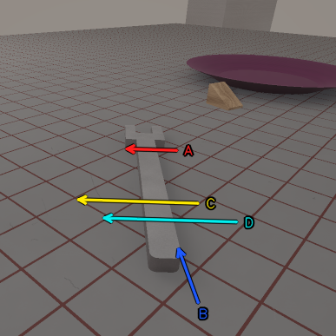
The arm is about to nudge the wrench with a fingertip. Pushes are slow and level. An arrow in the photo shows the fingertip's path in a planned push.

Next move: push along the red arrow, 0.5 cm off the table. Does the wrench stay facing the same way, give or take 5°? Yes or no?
No

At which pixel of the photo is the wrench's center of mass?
(149, 169)
